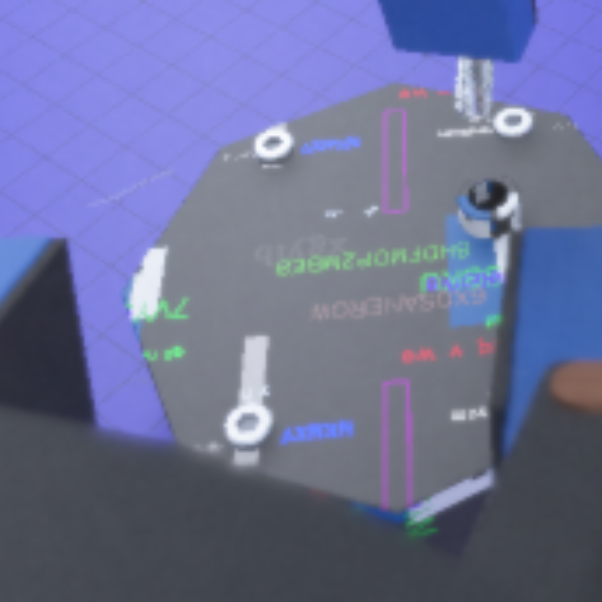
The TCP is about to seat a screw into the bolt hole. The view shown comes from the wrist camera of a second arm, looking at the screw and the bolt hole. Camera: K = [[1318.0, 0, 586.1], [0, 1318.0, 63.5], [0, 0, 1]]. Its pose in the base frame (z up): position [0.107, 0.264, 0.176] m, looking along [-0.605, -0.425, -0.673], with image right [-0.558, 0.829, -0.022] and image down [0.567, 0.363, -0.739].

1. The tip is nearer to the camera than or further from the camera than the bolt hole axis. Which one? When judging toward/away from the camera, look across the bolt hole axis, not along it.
Further
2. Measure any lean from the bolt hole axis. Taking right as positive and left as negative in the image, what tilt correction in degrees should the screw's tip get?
6°
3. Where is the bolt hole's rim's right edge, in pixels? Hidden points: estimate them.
[509, 193]
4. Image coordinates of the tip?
[474, 107]
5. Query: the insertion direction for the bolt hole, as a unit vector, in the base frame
[0.00, 0.00, -1.00]
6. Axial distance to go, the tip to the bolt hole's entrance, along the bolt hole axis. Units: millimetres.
16 mm
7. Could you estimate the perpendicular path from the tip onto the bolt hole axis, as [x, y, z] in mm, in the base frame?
[1.6, 2.3, 0.0]
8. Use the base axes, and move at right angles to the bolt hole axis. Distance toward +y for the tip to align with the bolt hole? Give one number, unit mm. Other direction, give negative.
2
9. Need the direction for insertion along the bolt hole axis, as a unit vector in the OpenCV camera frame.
[0.02, 0.74, 0.67]
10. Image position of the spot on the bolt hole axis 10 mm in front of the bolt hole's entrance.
[483, 148]
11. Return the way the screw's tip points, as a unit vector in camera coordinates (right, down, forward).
[-0.09, 0.69, 0.71]
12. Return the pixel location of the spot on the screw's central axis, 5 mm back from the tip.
[475, 83]
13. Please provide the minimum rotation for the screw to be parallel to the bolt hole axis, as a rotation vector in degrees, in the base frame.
[7, 1, 0]
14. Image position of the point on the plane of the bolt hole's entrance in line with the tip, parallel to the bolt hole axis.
[482, 182]
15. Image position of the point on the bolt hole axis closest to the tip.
[480, 120]
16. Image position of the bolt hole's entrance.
[488, 195]
